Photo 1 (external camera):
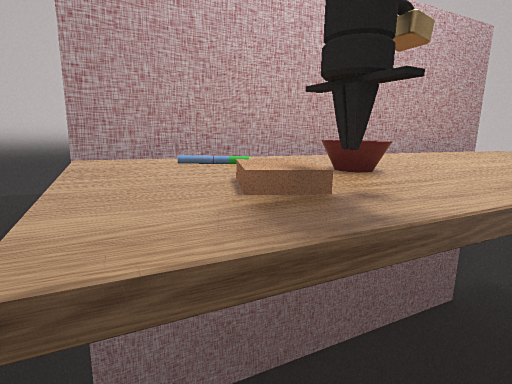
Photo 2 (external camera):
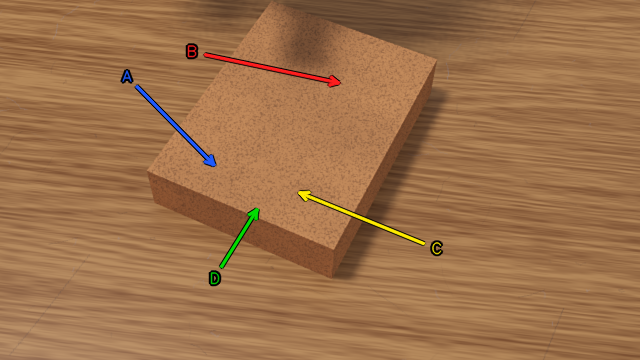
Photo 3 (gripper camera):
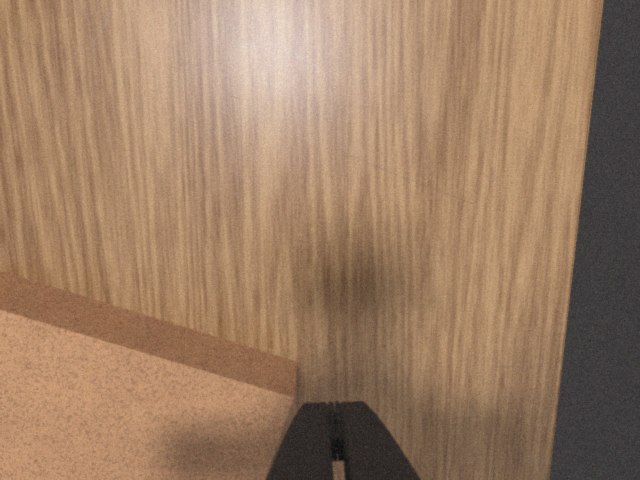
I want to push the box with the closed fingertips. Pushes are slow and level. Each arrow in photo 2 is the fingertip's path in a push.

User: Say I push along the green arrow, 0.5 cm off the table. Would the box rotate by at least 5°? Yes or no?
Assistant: No
